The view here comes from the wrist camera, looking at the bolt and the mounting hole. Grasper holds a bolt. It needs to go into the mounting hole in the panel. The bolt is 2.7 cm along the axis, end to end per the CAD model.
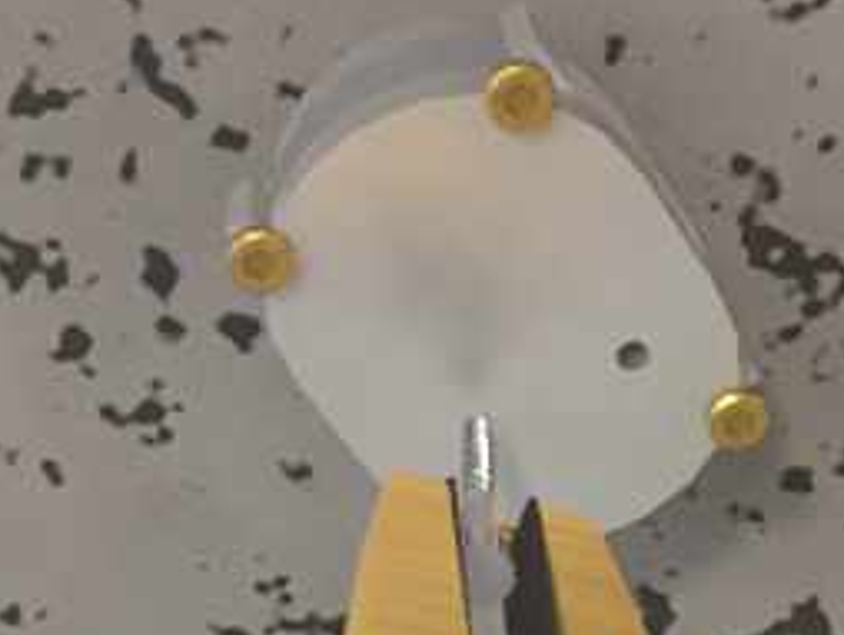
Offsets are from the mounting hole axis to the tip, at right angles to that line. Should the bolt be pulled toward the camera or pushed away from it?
pulled
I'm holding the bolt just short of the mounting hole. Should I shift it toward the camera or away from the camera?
I should shift it toward the camera.
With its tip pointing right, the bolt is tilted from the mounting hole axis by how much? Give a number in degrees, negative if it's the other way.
4
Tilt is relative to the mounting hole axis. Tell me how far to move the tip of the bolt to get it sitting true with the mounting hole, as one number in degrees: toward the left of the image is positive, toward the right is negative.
4°
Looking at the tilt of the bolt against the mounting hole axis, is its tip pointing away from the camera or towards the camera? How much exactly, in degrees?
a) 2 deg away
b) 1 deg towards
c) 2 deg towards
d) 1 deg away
a
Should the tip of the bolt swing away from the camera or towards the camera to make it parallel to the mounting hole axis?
towards
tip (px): (479, 424)
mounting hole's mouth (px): (633, 356)
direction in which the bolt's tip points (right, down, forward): [0.03, -0.48, 0.88]
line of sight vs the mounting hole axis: 30 deg
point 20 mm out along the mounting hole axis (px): (662, 460)
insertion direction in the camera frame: [-0.05, -0.50, 0.87]
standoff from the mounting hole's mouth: 4.6 mm
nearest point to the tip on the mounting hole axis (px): (639, 378)
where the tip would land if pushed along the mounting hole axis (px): (476, 401)
